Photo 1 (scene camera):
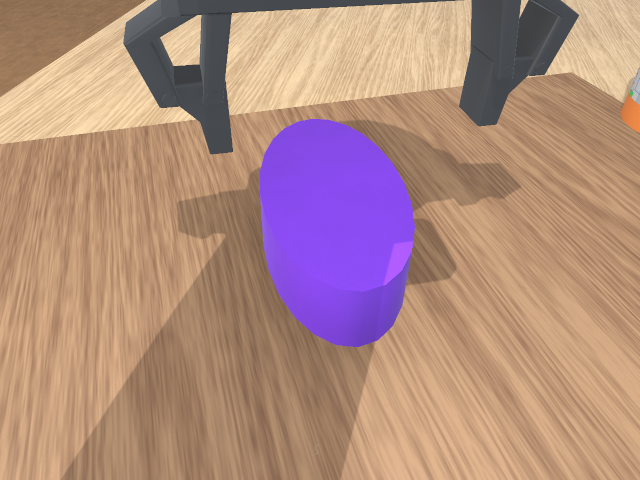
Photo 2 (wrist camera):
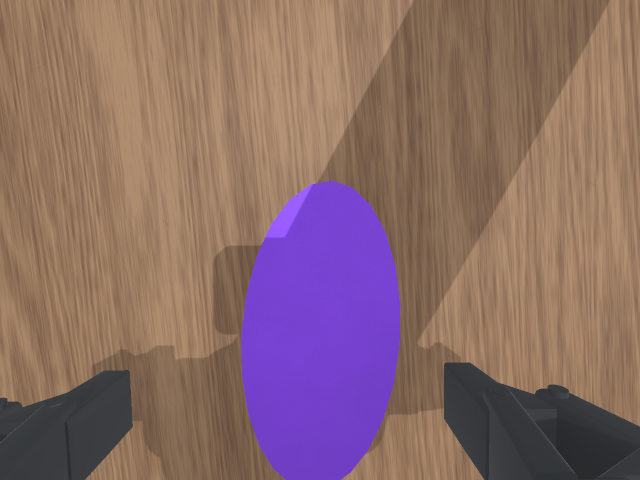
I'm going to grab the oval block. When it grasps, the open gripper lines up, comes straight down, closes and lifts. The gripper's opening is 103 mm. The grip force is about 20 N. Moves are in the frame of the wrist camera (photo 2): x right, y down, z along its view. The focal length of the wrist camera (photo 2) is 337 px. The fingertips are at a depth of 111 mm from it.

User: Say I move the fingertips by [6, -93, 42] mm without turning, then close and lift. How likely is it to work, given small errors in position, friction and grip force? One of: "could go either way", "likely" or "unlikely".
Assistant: unlikely

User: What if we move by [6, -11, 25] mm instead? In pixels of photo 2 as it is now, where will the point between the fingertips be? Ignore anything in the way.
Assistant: [308, 340]
